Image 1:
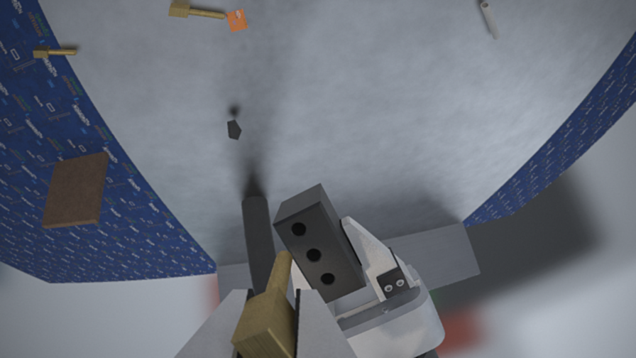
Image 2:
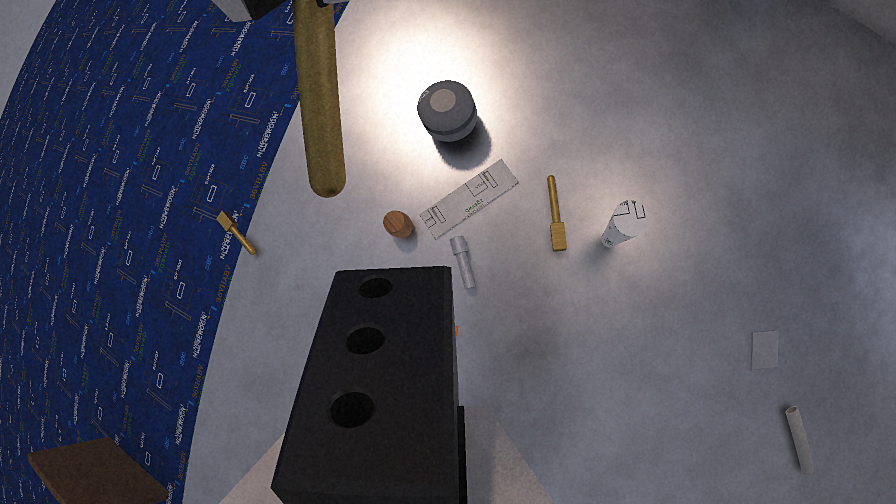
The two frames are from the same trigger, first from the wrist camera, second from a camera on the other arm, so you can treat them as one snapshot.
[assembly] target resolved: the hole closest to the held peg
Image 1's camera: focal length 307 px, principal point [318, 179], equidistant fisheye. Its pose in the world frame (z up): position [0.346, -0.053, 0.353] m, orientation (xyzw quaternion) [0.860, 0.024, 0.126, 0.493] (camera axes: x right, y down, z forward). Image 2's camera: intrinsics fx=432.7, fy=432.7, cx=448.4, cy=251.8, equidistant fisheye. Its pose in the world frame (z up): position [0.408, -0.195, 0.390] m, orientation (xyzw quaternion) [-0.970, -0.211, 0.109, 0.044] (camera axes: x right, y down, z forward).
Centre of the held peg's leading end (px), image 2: [329, 196]
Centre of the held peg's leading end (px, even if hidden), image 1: [285, 255]
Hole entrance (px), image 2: [375, 285]
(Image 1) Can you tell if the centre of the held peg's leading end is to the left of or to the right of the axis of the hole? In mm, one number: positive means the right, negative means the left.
-3.9
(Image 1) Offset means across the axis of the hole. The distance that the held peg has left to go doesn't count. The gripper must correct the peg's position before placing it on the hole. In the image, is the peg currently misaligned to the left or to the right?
To the left
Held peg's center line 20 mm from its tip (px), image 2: [319, 99]
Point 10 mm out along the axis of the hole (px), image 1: [297, 237]
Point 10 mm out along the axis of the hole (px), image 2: [368, 249]
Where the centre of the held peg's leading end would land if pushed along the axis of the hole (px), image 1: [289, 235]
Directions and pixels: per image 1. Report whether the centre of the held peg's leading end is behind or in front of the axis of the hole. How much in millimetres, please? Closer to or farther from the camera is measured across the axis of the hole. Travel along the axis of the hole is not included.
Behind, 4.6 mm
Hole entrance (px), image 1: [298, 229]
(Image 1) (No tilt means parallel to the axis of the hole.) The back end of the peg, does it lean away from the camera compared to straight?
No
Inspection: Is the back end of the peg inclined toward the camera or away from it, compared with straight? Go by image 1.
The back end is inclined 5° toward the camera.
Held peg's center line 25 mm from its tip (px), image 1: [279, 279]
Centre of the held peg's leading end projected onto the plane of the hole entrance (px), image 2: [349, 289]
